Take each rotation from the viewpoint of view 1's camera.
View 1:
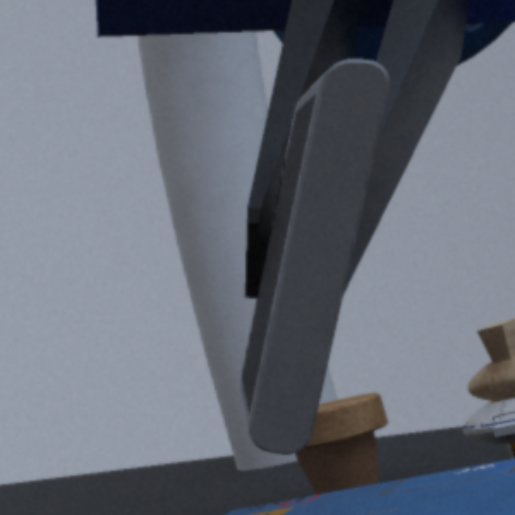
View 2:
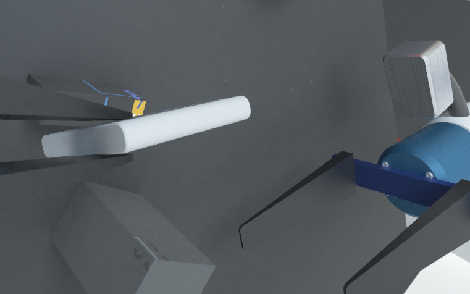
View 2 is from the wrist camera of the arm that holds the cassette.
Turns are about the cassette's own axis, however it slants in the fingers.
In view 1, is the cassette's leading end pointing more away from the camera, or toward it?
Toward

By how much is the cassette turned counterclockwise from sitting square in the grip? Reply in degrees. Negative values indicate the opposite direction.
-4.1
